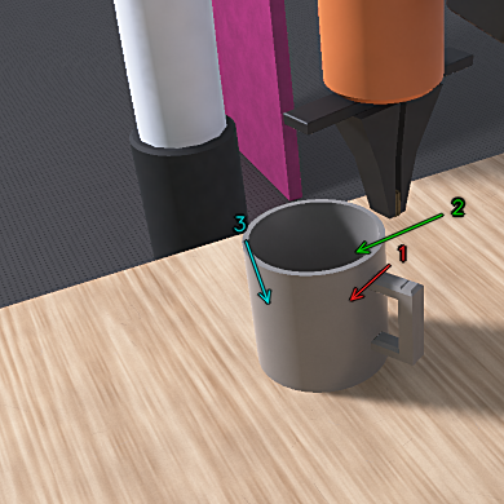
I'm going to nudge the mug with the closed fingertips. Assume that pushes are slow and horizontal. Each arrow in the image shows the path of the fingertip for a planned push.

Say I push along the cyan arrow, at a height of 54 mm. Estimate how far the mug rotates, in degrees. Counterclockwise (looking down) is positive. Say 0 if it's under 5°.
38
